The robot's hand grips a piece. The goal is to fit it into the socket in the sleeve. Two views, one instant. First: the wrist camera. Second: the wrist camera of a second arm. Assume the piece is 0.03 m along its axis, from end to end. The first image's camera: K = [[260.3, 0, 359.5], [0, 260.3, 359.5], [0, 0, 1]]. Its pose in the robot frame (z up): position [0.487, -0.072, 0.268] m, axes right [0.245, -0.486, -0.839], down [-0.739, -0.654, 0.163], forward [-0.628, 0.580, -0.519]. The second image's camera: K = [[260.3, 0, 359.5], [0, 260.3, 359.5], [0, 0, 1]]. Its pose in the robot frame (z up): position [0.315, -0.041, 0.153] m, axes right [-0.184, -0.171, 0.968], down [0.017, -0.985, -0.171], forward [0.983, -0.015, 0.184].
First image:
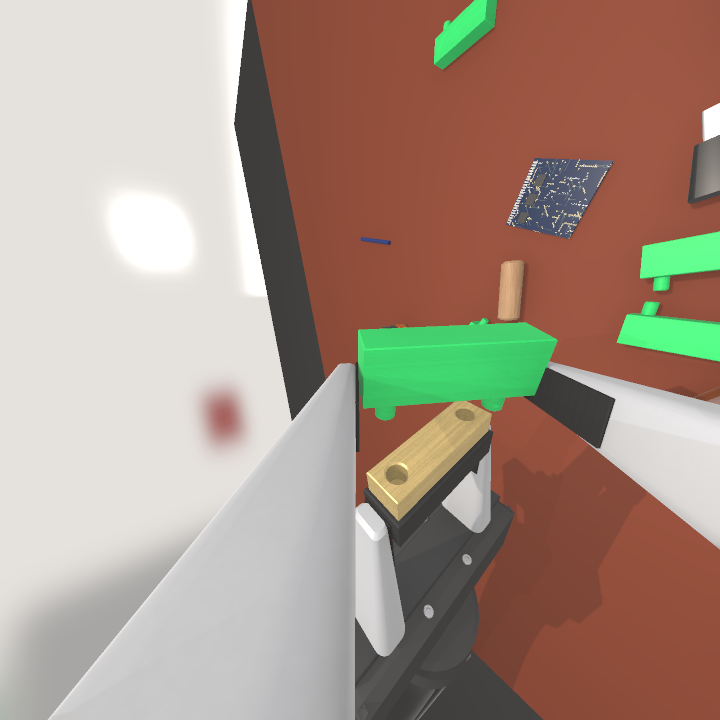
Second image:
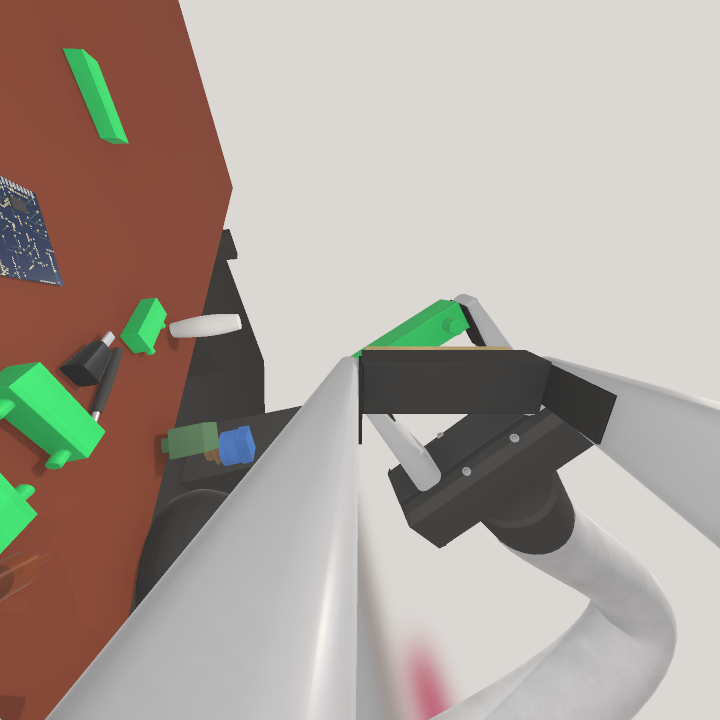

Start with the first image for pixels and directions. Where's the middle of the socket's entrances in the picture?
[434, 440]
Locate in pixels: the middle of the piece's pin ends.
[439, 410]
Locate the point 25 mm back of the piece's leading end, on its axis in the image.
[451, 348]
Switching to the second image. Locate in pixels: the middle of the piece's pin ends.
[418, 352]
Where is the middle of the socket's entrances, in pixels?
[433, 363]
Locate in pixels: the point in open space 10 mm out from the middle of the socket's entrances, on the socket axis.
[427, 356]
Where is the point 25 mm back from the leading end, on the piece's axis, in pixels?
[402, 340]
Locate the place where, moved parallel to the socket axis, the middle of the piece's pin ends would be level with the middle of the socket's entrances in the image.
[424, 361]
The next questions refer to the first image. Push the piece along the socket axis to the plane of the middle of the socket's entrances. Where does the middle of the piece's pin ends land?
[437, 433]
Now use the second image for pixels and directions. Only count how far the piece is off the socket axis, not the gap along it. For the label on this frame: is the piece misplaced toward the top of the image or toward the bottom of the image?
Top
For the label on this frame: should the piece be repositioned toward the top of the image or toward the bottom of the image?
Bottom
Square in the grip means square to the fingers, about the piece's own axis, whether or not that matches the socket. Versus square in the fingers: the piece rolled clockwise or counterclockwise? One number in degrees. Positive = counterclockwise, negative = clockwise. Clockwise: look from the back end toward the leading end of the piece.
6
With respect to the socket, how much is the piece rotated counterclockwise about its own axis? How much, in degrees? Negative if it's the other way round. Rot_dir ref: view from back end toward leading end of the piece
-32
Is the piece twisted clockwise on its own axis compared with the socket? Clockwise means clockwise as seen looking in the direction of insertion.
yes
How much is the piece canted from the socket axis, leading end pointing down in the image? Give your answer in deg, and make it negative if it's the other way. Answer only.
-2
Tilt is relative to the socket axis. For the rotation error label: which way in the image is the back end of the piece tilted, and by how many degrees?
Left, 7°
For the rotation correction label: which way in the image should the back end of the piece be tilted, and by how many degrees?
Right, 7°
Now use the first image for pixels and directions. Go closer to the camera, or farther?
Closer.
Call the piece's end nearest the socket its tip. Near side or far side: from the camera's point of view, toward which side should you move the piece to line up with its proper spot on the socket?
Near side
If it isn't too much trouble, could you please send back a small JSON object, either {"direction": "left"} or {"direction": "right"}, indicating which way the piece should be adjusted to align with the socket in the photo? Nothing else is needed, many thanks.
{"direction": "left"}
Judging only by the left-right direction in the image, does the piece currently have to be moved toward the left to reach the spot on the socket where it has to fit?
Yes
